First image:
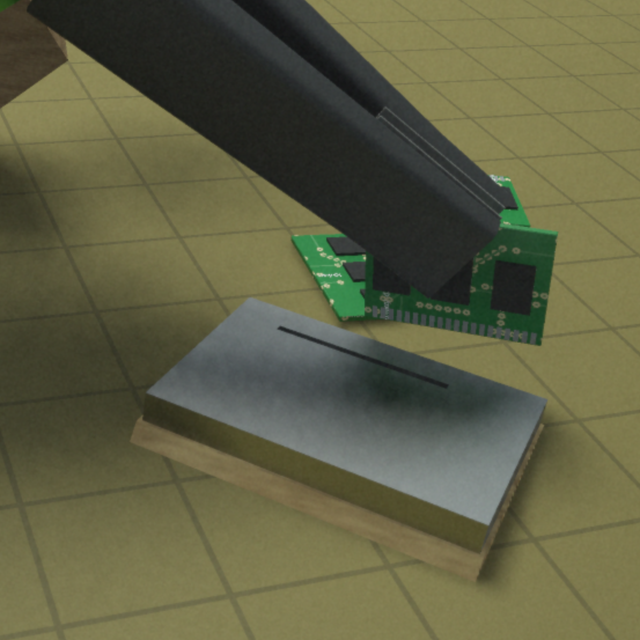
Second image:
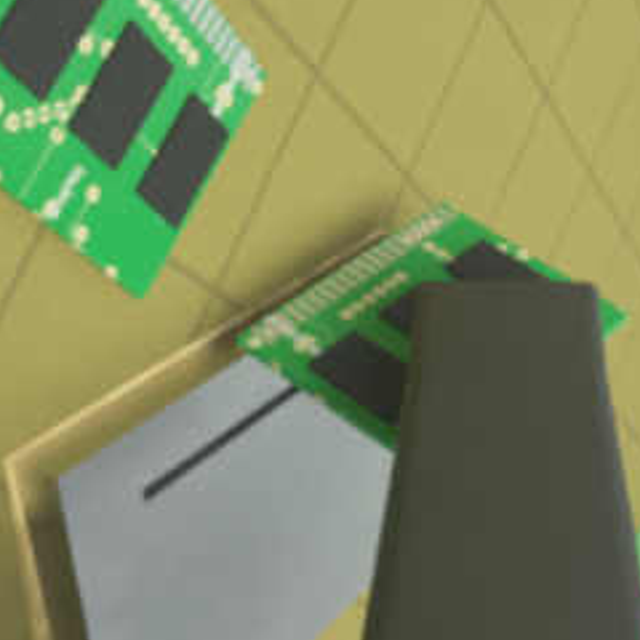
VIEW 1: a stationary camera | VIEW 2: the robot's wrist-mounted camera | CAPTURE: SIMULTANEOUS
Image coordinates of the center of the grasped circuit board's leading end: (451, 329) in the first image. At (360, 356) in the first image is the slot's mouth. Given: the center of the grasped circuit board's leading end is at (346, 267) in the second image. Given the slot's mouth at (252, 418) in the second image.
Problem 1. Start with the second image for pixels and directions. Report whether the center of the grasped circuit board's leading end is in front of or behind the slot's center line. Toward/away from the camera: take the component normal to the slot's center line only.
Behind

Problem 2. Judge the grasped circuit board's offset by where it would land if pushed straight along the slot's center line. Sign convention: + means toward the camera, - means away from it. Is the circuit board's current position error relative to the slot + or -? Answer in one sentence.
The error is -.
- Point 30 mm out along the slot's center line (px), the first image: (385, 243)

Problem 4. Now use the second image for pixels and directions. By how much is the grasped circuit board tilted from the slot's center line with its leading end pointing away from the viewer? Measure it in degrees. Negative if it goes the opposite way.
-6

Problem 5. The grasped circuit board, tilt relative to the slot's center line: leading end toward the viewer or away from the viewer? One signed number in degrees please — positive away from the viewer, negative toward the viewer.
-6
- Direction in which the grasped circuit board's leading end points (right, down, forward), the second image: [-0.79, -0.52, 0.32]
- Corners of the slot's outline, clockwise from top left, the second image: (141, 489), (344, 347), (345, 360), (144, 503)
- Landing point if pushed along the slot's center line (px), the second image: (314, 259)

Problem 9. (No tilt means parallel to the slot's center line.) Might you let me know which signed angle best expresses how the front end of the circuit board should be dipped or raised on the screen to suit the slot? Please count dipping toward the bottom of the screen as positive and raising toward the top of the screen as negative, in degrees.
+16°

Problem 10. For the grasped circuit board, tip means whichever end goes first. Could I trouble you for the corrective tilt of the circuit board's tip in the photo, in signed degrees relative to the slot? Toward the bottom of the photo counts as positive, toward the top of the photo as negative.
+16°

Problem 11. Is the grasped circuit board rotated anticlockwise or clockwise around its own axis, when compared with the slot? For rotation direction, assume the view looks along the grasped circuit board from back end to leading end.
Anticlockwise
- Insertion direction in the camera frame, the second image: [-0.87, -0.25, 0.42]
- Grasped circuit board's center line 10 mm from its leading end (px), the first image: (453, 298)
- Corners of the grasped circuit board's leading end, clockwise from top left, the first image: (366, 312), (540, 342), (539, 346), (365, 316)
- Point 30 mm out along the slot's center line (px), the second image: (438, 479)
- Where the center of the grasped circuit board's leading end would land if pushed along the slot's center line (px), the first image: (446, 348)
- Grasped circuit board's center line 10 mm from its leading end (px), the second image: (402, 303)
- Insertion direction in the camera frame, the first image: [-0.12, 0.88, 0.46]

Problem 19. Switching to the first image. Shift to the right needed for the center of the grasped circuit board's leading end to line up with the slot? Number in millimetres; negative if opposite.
-19.3

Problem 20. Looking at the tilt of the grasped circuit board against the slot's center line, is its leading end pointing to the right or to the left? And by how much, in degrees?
8 deg right

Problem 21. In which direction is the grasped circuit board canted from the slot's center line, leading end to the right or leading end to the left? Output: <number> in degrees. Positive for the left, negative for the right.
-8
